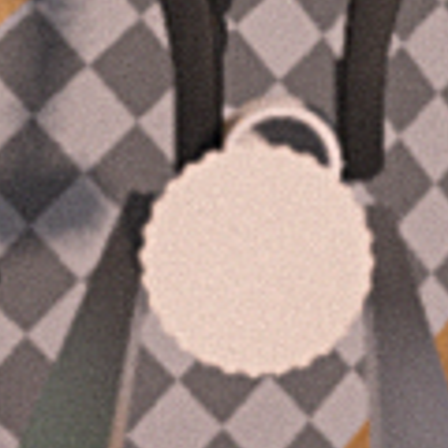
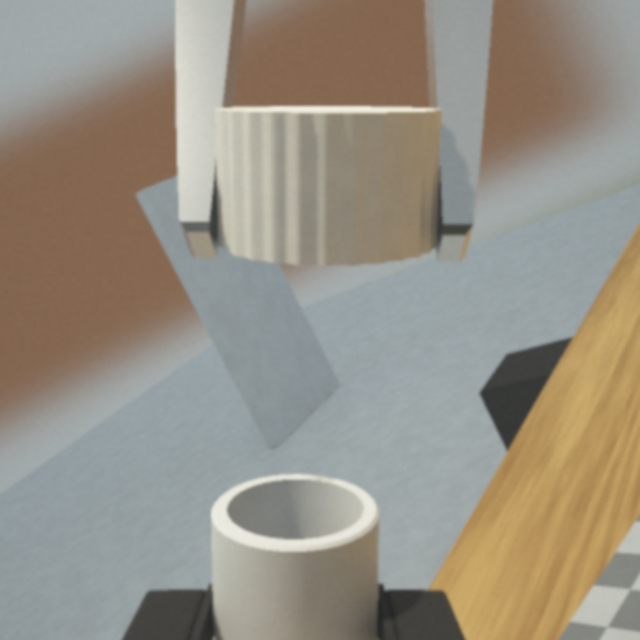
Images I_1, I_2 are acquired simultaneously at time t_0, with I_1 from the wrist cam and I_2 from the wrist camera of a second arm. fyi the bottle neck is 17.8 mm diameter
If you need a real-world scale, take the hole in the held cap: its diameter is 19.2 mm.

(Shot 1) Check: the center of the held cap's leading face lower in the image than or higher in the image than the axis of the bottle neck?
lower

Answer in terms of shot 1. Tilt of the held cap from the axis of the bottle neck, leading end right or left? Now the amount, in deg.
0°

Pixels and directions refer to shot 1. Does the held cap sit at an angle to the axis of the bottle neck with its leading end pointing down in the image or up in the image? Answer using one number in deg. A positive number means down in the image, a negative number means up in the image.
+4

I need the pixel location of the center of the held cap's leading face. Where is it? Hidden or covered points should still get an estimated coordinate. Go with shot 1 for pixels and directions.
x=257, y=258

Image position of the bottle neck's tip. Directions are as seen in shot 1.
x=280, y=164

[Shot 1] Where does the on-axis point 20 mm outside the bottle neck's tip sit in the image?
x=284, y=162

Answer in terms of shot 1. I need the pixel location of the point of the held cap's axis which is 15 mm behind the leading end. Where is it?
x=257, y=258

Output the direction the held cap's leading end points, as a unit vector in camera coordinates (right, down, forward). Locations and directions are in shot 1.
[-0.02, 0.07, 1.00]

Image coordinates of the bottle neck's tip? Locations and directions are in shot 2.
x=295, y=506

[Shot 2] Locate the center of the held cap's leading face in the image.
x=327, y=242

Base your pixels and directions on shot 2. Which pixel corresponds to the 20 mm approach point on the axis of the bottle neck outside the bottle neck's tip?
x=294, y=323

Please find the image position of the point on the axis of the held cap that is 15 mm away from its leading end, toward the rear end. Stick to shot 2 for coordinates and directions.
x=328, y=110

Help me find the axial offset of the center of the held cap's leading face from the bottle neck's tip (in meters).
0.027 m

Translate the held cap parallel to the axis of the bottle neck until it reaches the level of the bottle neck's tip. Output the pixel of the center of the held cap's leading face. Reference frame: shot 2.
x=326, y=463

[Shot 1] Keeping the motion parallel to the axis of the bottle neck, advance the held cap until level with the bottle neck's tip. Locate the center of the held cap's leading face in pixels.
x=257, y=243

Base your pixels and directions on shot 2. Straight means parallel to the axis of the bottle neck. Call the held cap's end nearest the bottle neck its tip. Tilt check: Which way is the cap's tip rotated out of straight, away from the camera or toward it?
The tip is rotated 4° away from the camera.
